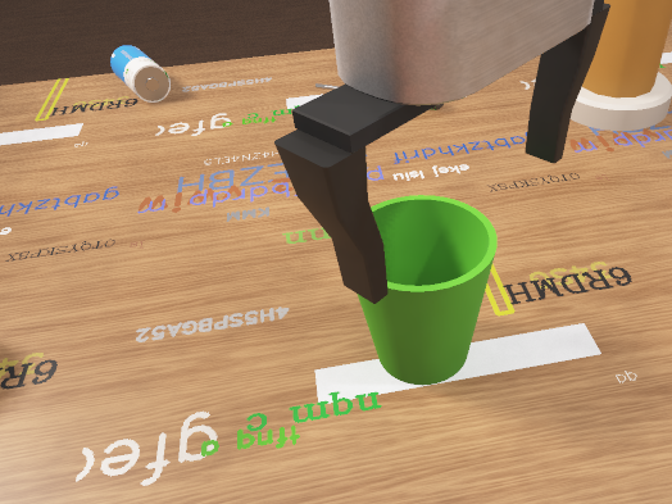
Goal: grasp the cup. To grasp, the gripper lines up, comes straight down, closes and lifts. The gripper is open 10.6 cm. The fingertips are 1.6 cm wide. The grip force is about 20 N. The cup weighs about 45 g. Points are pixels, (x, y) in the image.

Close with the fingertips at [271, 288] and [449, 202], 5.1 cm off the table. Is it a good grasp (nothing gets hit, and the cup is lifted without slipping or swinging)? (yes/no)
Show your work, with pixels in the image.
Way in: clear.
The fingers overlap it by 2.2 cm from their tips.
They meet a corner or a slope.
That's too steep for friction to hold.
Answer: no
